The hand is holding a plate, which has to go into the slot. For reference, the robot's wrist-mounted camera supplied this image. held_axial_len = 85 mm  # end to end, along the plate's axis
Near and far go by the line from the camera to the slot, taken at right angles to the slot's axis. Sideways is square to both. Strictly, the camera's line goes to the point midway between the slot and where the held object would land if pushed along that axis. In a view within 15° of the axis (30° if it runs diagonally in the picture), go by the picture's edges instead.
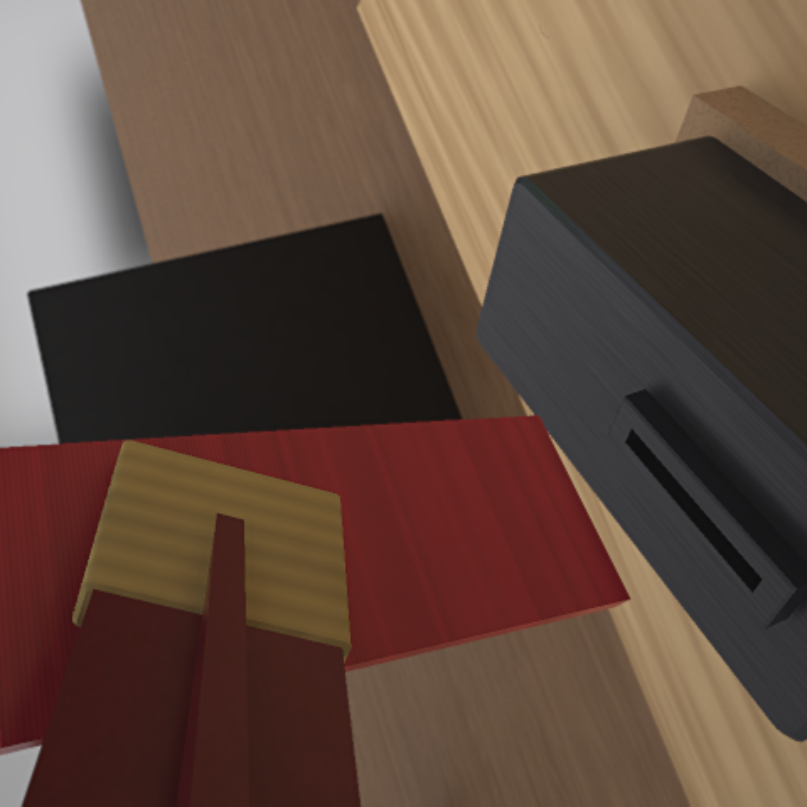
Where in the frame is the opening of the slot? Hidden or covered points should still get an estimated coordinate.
(688, 504)

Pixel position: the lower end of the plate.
(576, 505)

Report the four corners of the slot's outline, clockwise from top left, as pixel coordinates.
(631, 428), (762, 579), (752, 593), (625, 442)

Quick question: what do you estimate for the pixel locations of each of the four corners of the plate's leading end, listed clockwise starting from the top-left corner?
(528, 424), (539, 415), (632, 598), (617, 606)

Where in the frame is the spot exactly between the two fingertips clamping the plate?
(210, 530)

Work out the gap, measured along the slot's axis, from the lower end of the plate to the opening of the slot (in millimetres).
22 mm

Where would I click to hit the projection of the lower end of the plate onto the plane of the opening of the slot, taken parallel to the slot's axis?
(691, 461)

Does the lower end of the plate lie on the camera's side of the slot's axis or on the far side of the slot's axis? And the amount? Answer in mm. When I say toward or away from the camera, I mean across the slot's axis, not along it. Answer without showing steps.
Camera's side, 6 mm

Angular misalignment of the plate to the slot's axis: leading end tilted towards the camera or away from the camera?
Away

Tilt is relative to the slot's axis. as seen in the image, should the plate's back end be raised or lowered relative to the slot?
it should be lowered.

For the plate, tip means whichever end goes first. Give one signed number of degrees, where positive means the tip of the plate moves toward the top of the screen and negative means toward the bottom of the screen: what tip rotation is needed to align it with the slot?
8

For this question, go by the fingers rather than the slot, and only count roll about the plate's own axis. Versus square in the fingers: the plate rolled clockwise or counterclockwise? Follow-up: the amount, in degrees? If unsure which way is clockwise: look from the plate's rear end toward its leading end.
Clockwise, 20°

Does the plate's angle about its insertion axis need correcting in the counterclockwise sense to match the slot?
Yes.

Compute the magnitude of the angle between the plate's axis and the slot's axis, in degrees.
20°
